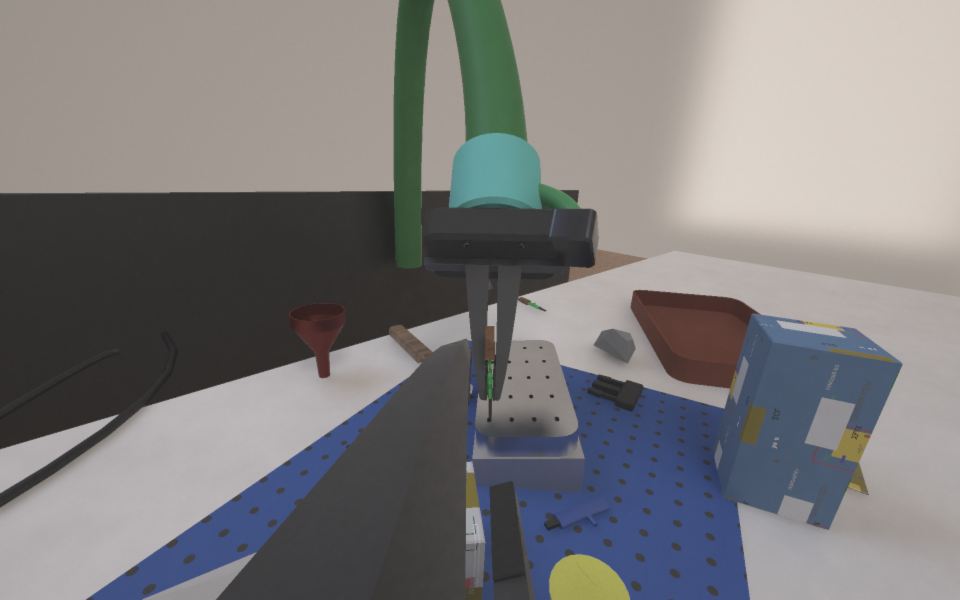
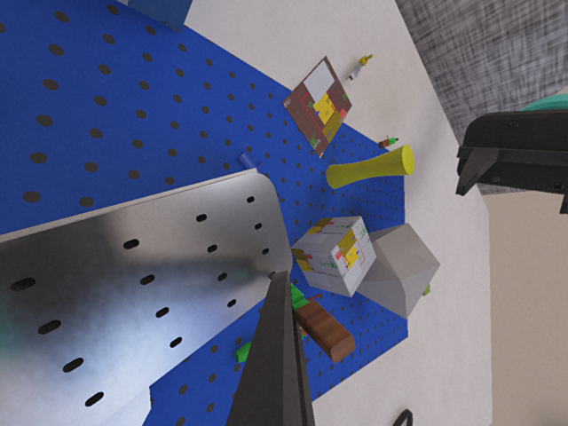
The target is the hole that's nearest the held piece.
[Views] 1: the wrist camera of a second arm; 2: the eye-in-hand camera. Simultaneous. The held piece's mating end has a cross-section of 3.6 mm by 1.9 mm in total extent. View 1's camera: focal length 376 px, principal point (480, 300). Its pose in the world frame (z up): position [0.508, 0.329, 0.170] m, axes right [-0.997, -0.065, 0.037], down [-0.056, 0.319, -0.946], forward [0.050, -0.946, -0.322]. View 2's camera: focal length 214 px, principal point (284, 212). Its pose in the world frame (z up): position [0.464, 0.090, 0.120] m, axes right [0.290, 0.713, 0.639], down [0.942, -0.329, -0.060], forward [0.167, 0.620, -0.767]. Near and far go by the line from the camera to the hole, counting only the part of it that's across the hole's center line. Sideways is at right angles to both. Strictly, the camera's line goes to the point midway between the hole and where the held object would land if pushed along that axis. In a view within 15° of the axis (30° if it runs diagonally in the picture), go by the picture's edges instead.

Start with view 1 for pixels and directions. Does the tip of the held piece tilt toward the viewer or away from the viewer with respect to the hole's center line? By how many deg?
Toward, 17°
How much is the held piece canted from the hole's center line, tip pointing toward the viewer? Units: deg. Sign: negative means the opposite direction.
17
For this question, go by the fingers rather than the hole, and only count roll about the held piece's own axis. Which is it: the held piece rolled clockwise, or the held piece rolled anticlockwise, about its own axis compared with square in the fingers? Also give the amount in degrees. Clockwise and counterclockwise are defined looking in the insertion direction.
Unclear from this view: probably between 30° clockwise and 7° anticlockwise. A closer look or another angle would help.
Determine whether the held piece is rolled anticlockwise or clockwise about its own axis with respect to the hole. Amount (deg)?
Can't tell exactly from this view: somewhere between 13° clockwise and 24° anticlockwise. I'd look again from closer, or from another side.
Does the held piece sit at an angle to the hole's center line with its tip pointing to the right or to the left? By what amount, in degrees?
Left, 3°
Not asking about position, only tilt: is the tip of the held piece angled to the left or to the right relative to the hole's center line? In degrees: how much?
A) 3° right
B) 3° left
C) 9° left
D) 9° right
B
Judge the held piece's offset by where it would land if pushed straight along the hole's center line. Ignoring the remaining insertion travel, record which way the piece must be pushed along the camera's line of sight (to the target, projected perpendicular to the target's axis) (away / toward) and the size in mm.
Toward, 1.3 mm
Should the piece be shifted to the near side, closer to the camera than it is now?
Yes
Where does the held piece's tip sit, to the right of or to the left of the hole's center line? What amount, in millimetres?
Right, 0.7 mm
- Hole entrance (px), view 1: (489, 419)
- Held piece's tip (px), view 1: (490, 416)
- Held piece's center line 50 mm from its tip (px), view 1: (489, 332)
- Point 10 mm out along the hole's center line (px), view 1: (488, 405)
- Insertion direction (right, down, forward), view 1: [0.05, 0.95, 0.32]
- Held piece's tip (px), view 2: (271, 275)
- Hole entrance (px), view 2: (272, 274)
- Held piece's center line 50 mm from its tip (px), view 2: (335, 340)
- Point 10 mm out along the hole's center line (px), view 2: (285, 280)
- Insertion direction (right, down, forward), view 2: [-0.66, -0.03, 0.75]
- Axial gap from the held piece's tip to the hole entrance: 1.1 mm
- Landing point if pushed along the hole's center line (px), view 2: (270, 275)
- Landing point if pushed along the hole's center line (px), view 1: (490, 418)
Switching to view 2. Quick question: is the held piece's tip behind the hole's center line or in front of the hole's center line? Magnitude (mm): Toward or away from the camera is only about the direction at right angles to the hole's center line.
In front, 1.4 mm
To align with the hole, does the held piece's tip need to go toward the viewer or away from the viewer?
Away
